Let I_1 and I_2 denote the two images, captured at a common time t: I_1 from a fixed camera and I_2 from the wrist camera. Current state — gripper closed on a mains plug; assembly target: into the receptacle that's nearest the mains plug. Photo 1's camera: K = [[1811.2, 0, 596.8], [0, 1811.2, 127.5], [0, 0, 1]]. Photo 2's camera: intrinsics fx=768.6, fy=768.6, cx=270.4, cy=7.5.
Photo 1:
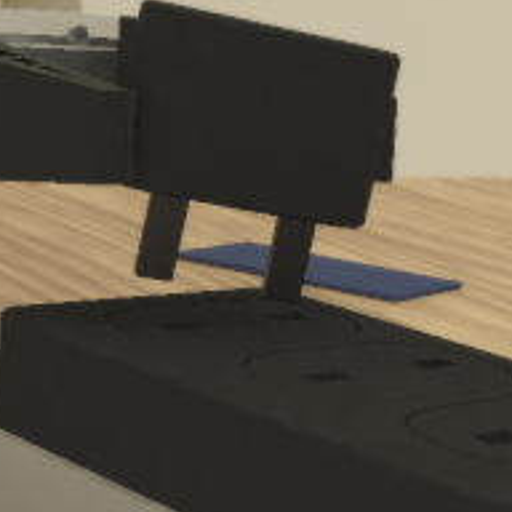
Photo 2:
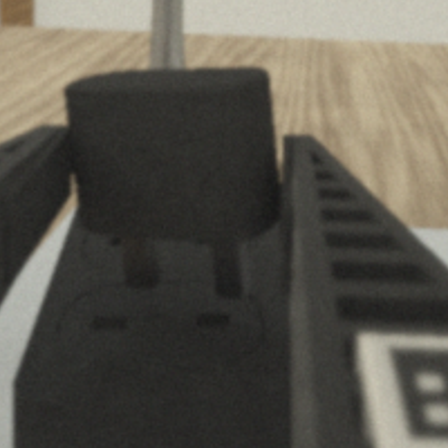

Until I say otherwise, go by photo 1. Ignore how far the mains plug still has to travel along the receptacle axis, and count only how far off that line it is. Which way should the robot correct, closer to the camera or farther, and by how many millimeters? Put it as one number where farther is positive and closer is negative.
+3.9 mm
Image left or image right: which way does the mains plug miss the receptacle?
Image left
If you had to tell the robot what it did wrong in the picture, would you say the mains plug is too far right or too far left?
I'd say it's too far left.
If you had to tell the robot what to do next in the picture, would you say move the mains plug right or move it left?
I'd say move it right.
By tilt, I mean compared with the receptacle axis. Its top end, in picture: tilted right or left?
right
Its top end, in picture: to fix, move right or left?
left
